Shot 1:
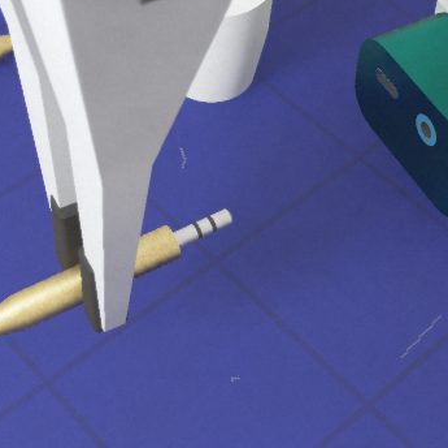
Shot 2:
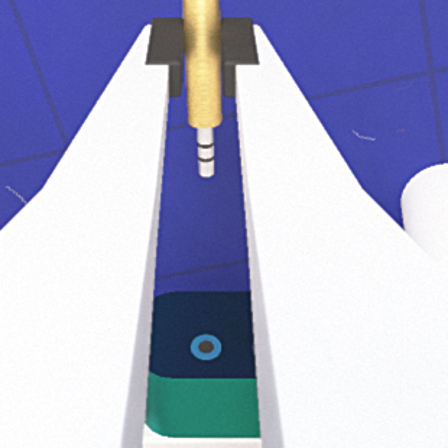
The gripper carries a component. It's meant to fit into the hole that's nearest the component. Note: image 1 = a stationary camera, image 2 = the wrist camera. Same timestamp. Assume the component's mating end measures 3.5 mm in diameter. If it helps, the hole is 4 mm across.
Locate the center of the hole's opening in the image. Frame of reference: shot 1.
x=426, y=129

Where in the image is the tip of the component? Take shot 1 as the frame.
x=230, y=215

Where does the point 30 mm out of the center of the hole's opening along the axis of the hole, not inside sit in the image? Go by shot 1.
x=312, y=175

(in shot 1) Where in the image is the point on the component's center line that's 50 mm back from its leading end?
x=15, y=313

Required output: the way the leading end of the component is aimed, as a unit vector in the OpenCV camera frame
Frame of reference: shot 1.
[0.88, -0.36, 0.31]

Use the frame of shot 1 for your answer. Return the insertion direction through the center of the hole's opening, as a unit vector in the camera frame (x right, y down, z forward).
[0.89, -0.32, 0.32]

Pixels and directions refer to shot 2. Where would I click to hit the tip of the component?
x=206, y=174

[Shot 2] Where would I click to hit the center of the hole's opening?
x=206, y=347

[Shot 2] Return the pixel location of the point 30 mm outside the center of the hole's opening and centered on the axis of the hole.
x=206, y=252

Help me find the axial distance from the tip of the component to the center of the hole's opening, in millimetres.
50 mm

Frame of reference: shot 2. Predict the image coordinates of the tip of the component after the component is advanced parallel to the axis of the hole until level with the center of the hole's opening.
x=206, y=339

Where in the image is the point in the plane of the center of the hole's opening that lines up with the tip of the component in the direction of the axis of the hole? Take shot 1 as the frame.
x=424, y=136

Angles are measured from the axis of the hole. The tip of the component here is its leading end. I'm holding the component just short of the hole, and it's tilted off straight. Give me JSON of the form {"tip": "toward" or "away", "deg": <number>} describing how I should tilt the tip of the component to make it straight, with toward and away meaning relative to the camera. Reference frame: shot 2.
{"tip": "away", "deg": 2}

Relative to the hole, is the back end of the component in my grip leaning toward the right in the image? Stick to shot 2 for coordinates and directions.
No

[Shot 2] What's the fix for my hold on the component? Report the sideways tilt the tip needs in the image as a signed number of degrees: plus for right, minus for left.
-2°

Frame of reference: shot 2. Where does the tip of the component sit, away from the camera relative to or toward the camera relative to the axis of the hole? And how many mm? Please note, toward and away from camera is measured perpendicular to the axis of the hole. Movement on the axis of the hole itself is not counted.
Away, 2 mm

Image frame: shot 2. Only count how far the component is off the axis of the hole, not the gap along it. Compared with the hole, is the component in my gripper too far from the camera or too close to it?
It's too far from the camera.
